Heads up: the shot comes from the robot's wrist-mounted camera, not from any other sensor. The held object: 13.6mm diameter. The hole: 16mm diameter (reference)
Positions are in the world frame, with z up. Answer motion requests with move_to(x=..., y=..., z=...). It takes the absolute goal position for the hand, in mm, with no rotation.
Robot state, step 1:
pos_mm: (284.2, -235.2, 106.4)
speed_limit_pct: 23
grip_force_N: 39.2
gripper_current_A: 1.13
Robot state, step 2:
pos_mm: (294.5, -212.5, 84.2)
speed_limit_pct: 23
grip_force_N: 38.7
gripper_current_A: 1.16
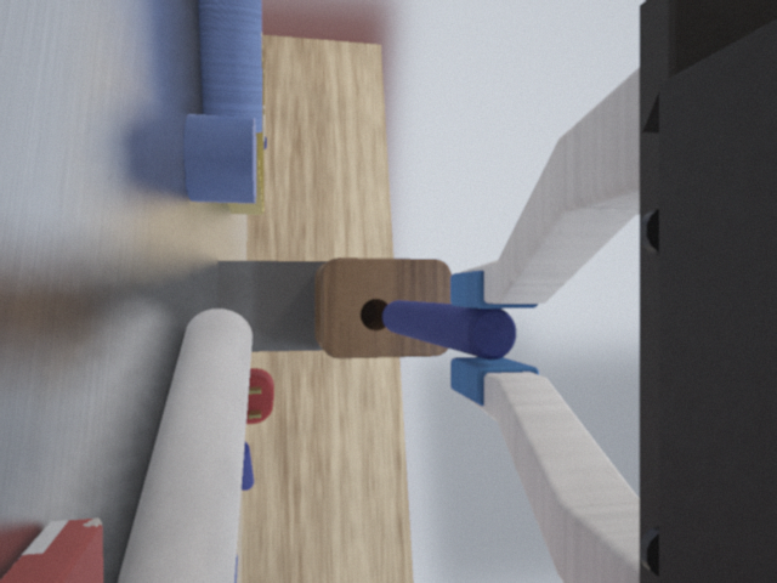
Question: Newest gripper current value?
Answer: 1.16 A
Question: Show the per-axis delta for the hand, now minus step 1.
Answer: (10.3, 22.7, -22.2)
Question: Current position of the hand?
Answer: (294.5, -212.5, 84.2)
